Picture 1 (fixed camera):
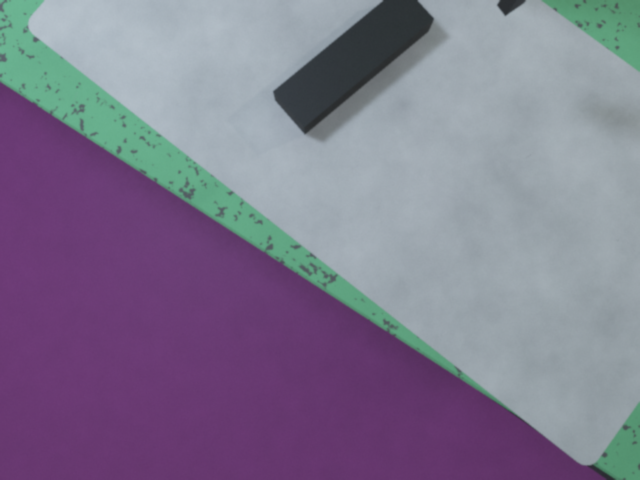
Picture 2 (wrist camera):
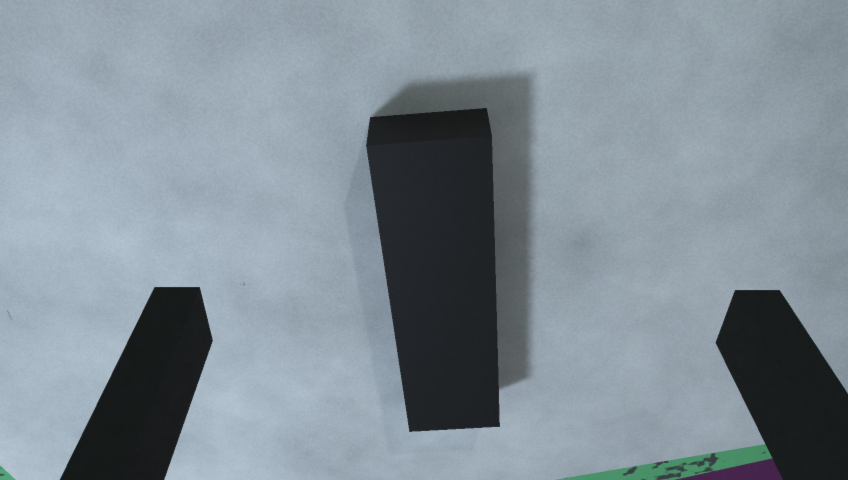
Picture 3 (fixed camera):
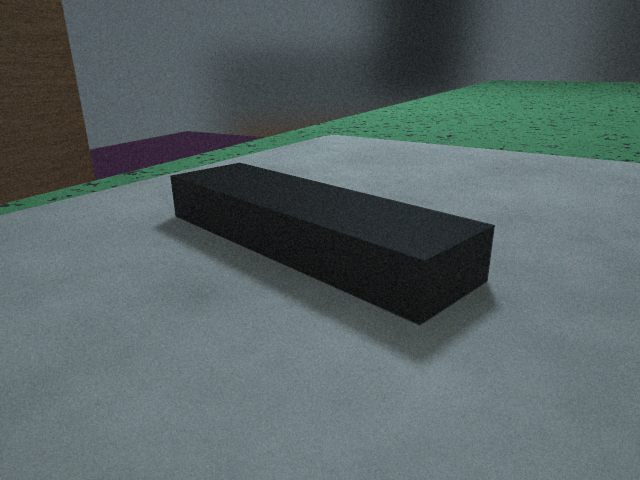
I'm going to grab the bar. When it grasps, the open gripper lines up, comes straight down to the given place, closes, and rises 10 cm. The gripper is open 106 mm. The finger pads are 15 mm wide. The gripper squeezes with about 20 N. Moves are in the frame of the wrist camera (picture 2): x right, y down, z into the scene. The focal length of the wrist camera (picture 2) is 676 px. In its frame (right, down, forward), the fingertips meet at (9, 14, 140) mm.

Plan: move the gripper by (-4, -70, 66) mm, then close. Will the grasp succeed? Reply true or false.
false

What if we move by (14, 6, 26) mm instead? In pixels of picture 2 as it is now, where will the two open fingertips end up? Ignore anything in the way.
(298, 321) and (730, 323)

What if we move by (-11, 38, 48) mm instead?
(225, 427) and (607, 429)

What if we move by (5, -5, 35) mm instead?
(271, 276) and (681, 278)

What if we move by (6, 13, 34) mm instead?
(276, 345) and (687, 347)

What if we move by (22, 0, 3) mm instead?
(317, 307) and (818, 309)

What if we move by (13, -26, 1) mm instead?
(271, 184) and (779, 187)
